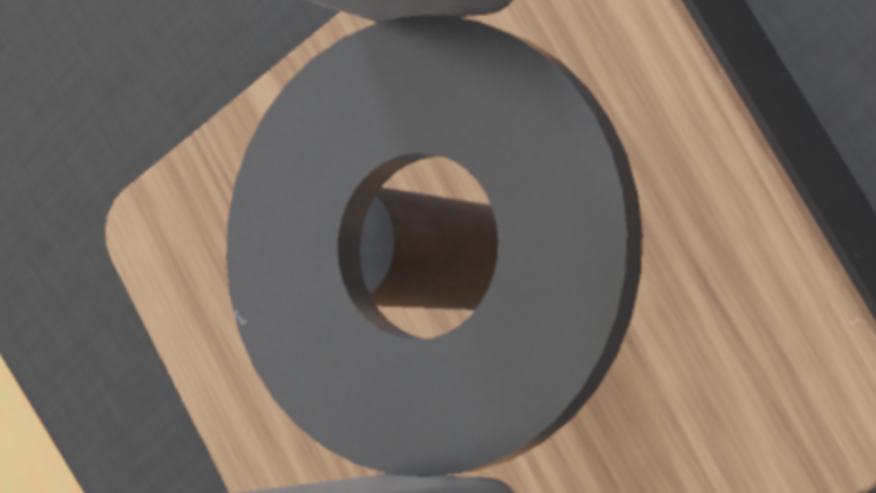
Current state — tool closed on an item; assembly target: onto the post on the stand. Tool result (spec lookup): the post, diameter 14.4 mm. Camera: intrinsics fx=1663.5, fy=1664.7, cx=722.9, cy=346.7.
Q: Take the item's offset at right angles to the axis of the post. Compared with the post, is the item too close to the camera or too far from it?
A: Too close
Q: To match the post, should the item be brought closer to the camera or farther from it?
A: Farther
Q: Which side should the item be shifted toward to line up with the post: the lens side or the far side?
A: the far side
